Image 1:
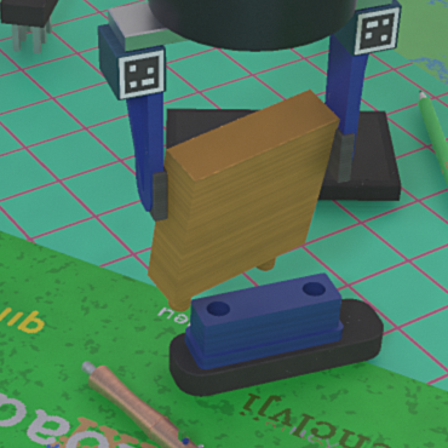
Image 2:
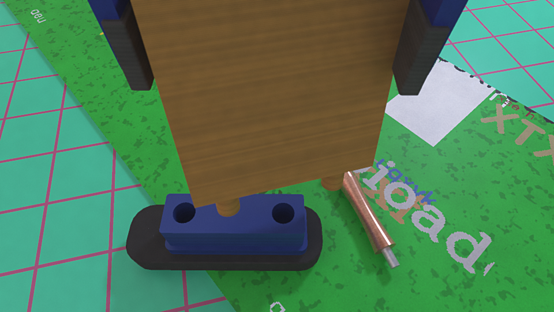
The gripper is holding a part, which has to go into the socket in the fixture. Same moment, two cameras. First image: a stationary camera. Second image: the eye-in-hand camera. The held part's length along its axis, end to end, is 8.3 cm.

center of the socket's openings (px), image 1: (266, 298)
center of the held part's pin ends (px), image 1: (222, 283)
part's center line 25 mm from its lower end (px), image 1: (231, 242)
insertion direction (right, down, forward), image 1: [-0.01, 0.73, 0.68]
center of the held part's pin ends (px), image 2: (281, 195)
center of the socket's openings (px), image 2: (233, 212)
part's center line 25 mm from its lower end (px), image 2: (280, 148)
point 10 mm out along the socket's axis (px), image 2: (230, 202)
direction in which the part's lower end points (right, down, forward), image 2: [0.03, 0.73, 0.68]
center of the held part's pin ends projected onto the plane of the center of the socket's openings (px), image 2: (281, 210)
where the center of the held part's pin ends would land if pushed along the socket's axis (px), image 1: (220, 310)

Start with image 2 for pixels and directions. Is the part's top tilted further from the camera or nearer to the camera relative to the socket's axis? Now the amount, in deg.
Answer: 13.3 deg further

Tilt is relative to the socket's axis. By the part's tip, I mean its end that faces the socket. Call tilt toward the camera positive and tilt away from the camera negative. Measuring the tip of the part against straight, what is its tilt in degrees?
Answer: +13.3°

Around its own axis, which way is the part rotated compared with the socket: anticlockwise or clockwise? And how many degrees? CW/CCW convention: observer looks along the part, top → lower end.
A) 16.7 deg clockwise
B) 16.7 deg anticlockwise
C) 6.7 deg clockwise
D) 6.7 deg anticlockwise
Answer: B

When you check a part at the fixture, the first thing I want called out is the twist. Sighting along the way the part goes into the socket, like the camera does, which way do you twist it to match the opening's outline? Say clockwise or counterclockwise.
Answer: clockwise

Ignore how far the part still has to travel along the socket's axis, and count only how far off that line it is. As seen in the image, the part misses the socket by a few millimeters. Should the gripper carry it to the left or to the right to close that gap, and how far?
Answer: To the left, 21 mm

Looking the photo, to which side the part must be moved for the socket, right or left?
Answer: Left

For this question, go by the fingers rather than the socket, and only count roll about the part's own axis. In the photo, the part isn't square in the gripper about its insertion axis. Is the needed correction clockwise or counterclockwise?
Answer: Clockwise

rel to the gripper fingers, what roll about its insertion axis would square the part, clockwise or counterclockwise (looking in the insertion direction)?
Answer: clockwise

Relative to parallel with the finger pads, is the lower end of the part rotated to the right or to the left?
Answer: right

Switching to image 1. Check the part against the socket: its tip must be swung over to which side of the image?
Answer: Right
